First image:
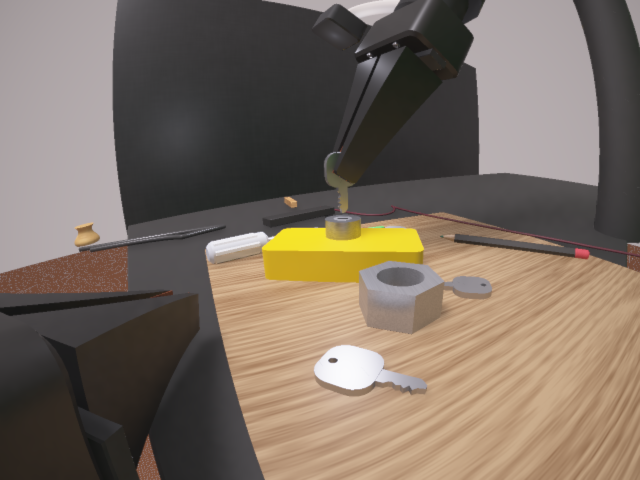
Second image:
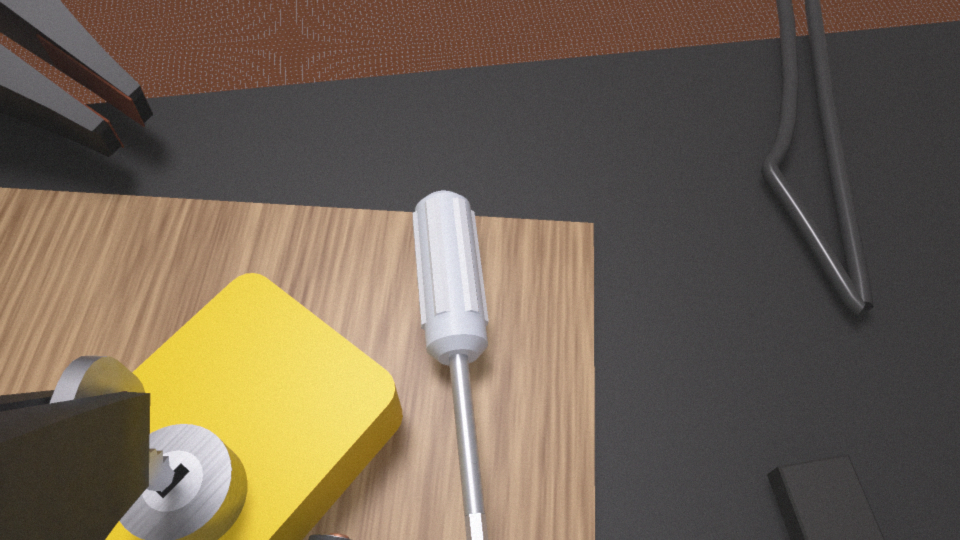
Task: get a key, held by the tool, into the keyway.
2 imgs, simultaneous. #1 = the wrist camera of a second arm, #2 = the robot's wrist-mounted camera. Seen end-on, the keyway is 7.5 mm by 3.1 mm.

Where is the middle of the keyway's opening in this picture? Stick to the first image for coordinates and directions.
(342, 218)
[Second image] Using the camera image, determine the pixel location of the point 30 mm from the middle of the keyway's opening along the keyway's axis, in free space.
(111, 439)
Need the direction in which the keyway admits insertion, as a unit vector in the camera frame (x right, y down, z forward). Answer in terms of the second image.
[0.00, 0.50, 0.87]
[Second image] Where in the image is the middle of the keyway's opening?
(172, 480)
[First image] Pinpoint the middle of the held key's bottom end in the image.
(342, 212)
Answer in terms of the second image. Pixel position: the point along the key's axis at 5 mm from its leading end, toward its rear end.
(156, 470)
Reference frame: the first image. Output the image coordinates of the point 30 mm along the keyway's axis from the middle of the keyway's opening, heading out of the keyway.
(341, 176)
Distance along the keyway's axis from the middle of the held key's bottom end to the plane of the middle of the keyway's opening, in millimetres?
4 mm
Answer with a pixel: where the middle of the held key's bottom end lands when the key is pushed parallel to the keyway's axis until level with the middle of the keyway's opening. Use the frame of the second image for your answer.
(174, 482)
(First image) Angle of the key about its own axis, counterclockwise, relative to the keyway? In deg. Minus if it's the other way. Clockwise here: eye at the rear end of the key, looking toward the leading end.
+34
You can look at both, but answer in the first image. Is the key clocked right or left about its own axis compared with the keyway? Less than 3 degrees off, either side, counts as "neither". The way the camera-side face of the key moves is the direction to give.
Right
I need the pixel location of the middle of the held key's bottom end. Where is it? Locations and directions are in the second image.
(166, 477)
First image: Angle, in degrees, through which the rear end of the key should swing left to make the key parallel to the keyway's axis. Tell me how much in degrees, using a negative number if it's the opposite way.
+1
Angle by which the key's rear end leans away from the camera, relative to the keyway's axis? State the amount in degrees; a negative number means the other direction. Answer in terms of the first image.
-2
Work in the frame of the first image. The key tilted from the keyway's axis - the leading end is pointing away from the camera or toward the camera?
Away
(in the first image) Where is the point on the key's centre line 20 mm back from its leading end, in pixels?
(342, 184)
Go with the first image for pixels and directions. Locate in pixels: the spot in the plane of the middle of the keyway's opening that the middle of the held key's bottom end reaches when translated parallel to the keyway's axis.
(342, 218)
